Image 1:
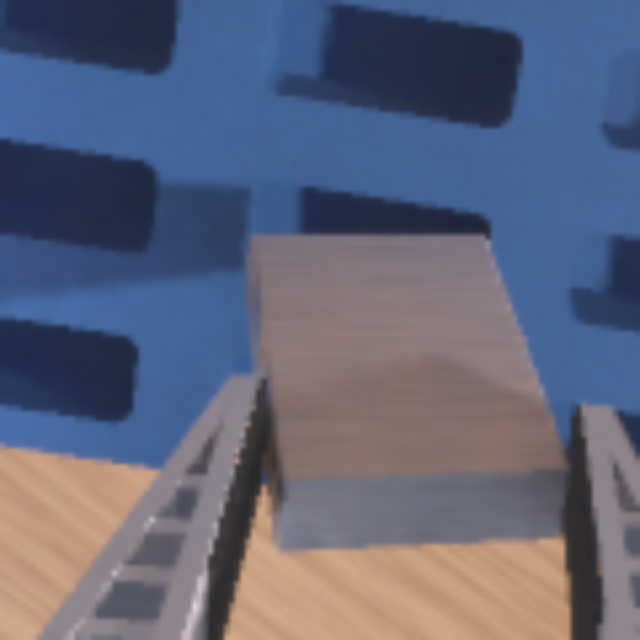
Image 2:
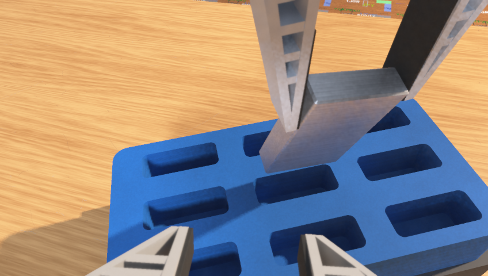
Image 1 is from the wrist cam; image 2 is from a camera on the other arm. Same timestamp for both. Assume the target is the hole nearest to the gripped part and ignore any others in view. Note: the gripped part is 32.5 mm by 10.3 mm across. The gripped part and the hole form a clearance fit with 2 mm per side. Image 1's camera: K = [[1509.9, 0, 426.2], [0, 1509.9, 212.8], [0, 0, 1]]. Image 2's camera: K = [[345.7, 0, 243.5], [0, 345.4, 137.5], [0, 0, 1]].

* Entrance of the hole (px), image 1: [364, 243]
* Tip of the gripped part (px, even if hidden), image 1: [365, 263]
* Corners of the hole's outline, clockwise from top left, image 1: [247, 177], [494, 215], [478, 307], [235, 270]
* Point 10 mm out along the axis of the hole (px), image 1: [360, 262]
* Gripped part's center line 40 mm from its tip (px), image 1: [411, 457]
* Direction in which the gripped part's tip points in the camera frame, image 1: [-0.17, -0.52, 0.84]
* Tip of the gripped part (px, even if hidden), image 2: [298, 156]
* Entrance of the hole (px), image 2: [295, 183]
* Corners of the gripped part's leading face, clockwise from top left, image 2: [260, 152], [326, 142], [334, 160], [266, 172]
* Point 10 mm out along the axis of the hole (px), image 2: [296, 170]
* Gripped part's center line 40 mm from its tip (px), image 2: [343, 101]
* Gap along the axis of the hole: 17 mm
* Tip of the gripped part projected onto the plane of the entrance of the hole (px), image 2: [296, 180]
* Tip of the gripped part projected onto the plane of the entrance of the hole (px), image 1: [371, 232]

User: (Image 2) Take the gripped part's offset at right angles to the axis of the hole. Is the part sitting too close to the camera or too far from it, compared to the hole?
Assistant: Too far

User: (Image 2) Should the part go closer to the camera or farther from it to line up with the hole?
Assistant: Closer

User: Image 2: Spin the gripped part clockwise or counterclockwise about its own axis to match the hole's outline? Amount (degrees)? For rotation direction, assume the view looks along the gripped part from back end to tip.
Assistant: Clockwise, 5 degrees

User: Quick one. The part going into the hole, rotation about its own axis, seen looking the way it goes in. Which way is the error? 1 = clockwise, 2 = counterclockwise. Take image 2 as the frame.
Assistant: 2

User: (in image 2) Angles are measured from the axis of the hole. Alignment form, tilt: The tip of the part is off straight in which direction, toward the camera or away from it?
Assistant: The tip is off straight by 10° away from the camera.

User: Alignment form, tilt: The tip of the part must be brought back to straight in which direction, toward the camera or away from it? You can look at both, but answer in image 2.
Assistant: The tip must be brought back 10° toward the camera.

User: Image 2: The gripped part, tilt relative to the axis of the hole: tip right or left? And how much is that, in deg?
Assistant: Left, 18 degrees

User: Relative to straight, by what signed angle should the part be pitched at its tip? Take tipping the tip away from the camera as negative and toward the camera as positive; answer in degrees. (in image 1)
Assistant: -15°

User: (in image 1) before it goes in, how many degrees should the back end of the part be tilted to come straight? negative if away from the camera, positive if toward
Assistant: +15°
